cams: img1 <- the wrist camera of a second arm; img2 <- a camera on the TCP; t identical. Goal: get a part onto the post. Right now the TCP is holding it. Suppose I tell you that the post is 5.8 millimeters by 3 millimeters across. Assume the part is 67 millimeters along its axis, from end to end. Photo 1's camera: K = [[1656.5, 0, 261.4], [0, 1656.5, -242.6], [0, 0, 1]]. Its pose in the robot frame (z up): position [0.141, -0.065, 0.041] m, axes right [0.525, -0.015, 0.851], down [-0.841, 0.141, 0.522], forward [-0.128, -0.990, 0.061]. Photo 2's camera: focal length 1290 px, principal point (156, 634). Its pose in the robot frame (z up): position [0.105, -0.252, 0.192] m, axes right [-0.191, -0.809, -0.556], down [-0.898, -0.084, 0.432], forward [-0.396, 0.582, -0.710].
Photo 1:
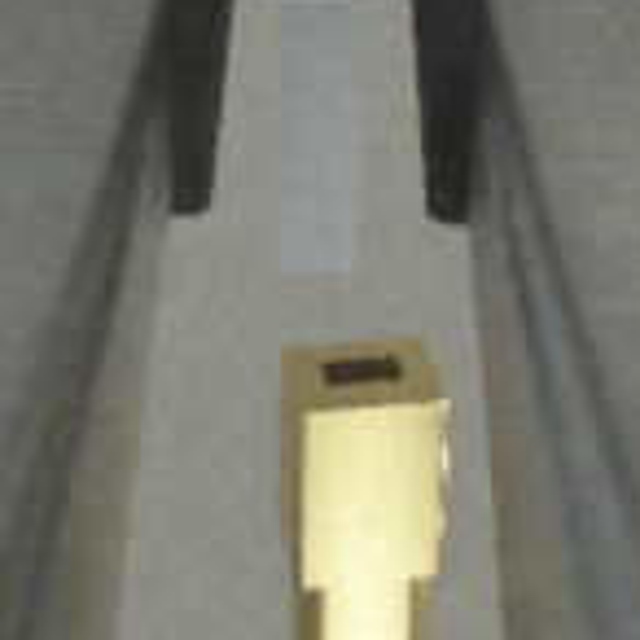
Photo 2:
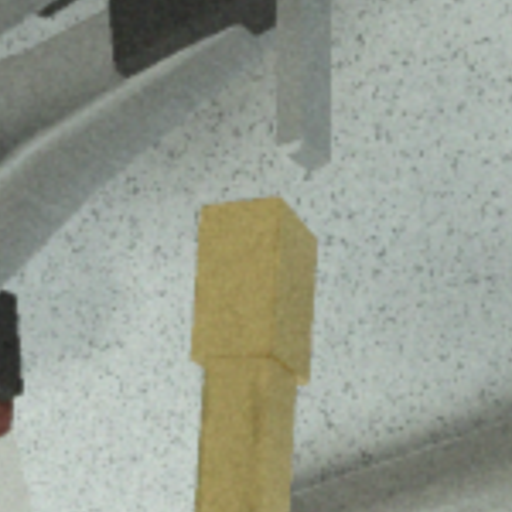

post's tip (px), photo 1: (317, 268)
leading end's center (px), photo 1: (361, 370)
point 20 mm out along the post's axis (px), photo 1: (312, 488)
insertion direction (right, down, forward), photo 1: [0.01, -0.96, -0.28]
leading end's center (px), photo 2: (260, 221)
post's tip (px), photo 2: (304, 161)
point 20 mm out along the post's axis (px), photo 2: (304, 356)
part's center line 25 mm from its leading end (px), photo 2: (244, 473)
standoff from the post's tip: 7 mm
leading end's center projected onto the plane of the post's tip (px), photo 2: (260, 155)
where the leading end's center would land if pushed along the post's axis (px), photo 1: (364, 292)
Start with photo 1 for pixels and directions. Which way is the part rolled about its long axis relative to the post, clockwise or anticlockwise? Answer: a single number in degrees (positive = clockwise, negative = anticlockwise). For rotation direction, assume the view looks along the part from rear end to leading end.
12
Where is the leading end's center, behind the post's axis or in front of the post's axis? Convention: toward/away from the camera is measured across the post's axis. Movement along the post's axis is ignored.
in front
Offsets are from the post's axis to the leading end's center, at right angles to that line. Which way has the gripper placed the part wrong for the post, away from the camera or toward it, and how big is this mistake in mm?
Toward the camera, 3 mm.
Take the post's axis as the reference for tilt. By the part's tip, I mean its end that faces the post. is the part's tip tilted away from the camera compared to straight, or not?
yes
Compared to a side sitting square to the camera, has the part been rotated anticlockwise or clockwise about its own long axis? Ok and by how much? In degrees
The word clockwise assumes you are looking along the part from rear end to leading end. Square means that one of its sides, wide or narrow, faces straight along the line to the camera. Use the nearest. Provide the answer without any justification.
clockwise, 13°
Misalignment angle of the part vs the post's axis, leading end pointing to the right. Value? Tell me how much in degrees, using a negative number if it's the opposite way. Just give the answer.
0
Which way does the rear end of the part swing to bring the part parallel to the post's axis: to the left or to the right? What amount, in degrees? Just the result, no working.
0°
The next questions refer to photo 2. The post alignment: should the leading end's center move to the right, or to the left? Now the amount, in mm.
right, 4 mm
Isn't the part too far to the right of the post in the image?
No
